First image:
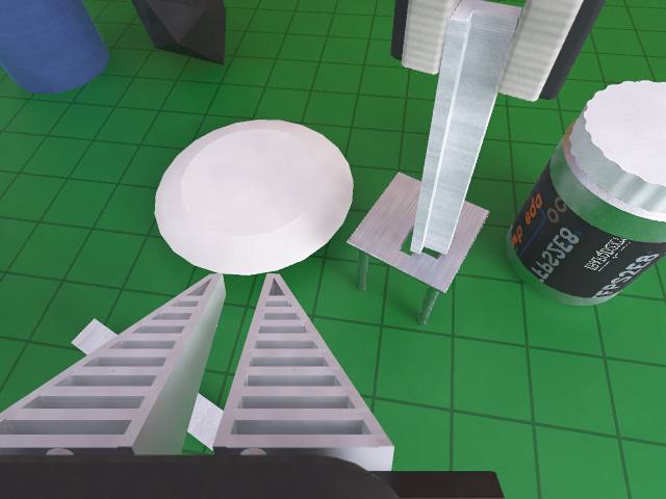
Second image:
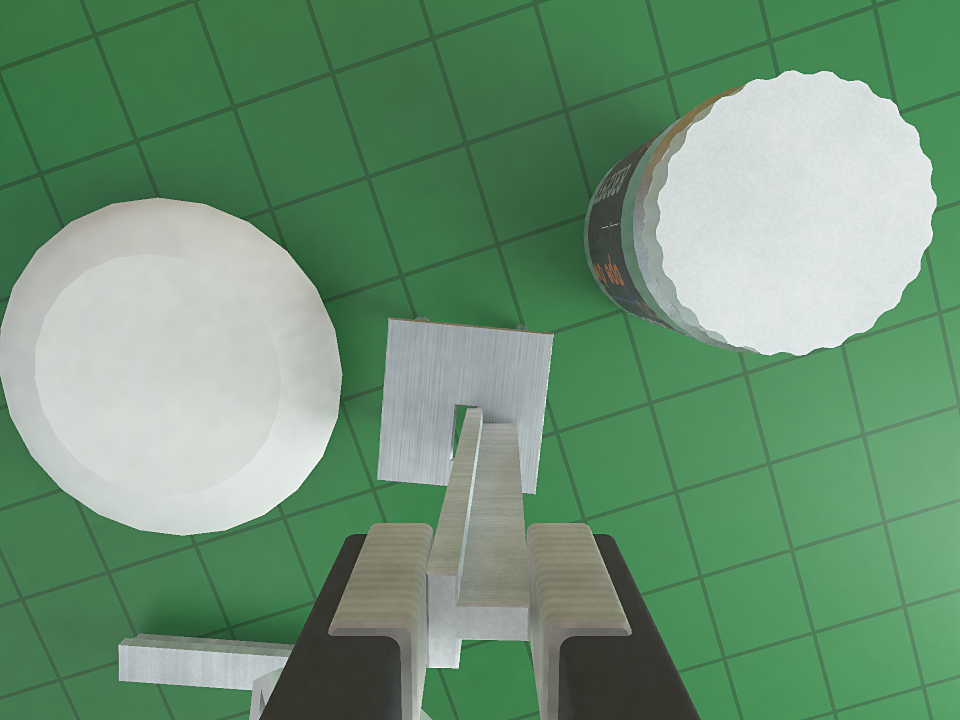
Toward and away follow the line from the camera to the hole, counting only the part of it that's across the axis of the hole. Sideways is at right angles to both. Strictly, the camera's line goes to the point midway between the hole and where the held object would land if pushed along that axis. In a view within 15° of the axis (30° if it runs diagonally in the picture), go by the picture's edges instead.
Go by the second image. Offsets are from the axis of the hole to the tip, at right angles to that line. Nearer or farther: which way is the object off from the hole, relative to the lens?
Nearer
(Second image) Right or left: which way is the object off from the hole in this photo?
It's off to the right.
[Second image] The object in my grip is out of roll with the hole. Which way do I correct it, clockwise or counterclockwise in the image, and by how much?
Clockwise, by 5°.
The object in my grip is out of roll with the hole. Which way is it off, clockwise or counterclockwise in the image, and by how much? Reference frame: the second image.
Counterclockwise, by 5°.
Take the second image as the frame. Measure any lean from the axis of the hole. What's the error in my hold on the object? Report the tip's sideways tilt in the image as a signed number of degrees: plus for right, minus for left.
2°
